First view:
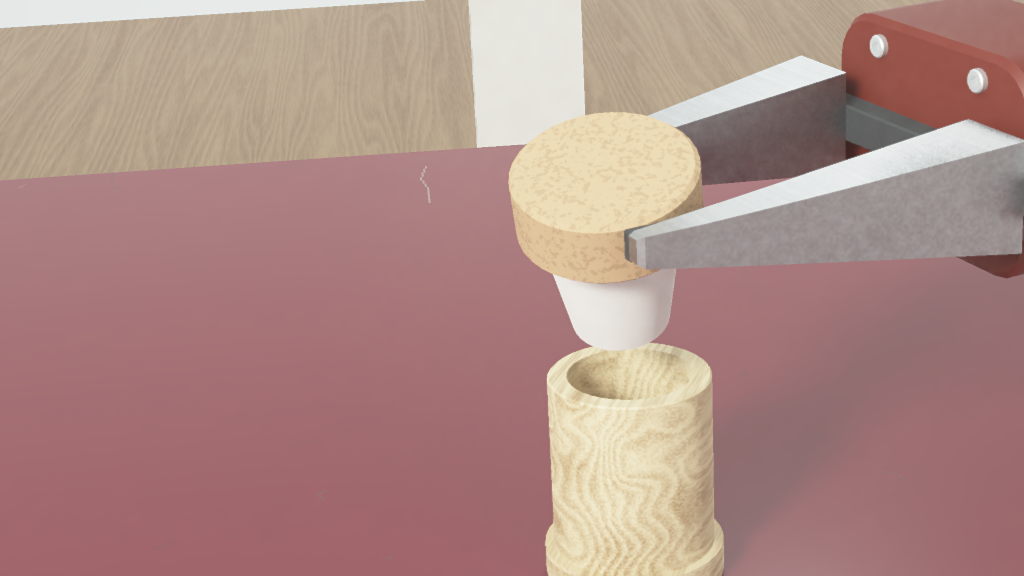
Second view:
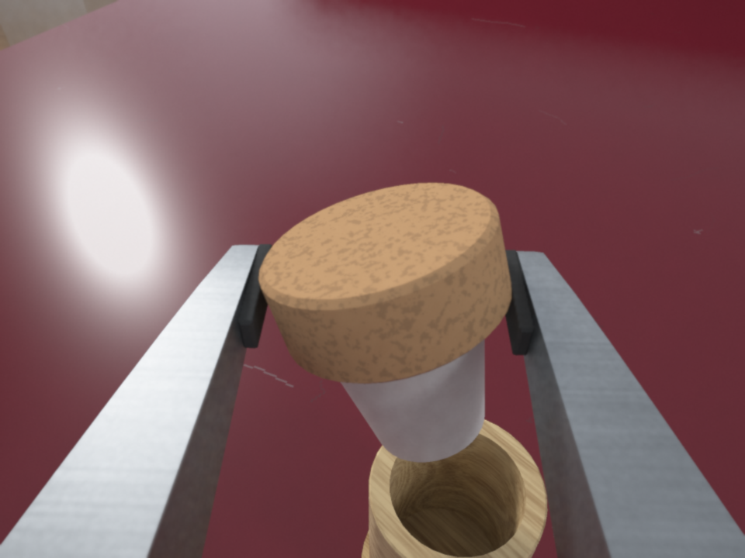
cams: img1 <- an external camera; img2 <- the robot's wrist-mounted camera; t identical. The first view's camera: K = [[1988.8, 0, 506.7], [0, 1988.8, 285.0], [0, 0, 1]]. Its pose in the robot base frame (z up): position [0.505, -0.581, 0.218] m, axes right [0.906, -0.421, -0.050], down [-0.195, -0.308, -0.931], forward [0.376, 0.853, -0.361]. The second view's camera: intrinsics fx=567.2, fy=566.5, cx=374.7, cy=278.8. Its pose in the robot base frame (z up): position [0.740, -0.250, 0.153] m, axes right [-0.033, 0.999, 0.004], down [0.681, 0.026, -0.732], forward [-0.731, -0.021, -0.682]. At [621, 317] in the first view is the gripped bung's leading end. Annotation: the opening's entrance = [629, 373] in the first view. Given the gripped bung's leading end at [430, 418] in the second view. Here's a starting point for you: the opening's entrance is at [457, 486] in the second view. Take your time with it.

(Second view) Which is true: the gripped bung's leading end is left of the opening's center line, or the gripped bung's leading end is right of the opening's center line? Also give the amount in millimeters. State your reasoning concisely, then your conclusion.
Lower end at [430, 418], opening at [457, 486]
Gap along the axis ≈ 16.3 mm
Pushed straight in, it lands at [424, 463]
Its miss has a component of 36.1 px left
Scale that way ≈ 5.02 px/mm
Offset = 36.1 / 5.02 = 7.2 mm
Answer: Left, 7.2 mm
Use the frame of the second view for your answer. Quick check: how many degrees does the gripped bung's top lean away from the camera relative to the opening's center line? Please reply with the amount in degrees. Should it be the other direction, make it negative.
9
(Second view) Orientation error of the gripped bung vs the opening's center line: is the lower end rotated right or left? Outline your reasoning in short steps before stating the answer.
Lower end at [430, 418]
30 mm back along its center line: [389, 284]
If it were straight, that would be at [444, 306]
The difference has a component of 60.4 px left
At about 6.44 px/mm, that's 60.4 / 6.44 = 9.4 mm
Its top leans asin(9.4 / 30) = 18° that way, so its lower end points right
Answer: Right
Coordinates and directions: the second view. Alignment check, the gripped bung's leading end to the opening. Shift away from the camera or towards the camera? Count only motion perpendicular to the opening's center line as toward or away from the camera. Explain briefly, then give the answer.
The second view: lower end at [430, 418], opening at [457, 486]
The first view: lower end at [621, 317], opening at [629, 373]
Let g be the gap along the axis, d the offset away from the second view's camera, and s the offset to the right in the second view
s ≈ -7.2 mm
In the second view it looks 10.3 mm out along the axis: 0.47 g + 0.88 d + 0.06 s = 10.3
In the first view it looks 11.7 mm out along the axis: 0.91 g - 0.11 d + 0.39 s = 11.7
Solving: g = 16.4 mm, d = 3.5 mm
Answer: Towards
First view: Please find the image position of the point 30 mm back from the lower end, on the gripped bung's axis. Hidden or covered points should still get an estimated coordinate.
[608, 204]
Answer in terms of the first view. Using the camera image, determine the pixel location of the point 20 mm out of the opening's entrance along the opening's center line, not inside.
[626, 286]
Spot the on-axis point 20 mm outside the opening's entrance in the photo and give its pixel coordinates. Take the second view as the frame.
[468, 431]
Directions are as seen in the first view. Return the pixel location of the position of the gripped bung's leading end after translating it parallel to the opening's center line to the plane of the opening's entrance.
[623, 388]
